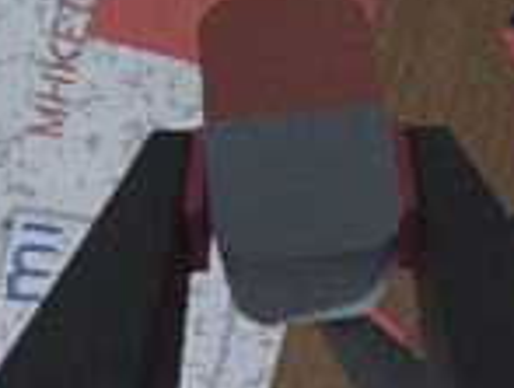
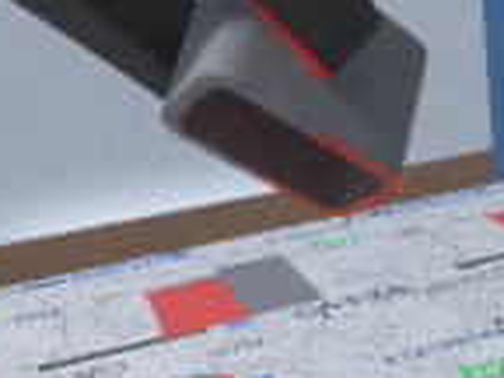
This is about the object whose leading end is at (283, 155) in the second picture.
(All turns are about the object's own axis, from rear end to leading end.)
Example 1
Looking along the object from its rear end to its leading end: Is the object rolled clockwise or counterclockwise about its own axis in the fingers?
Counterclockwise
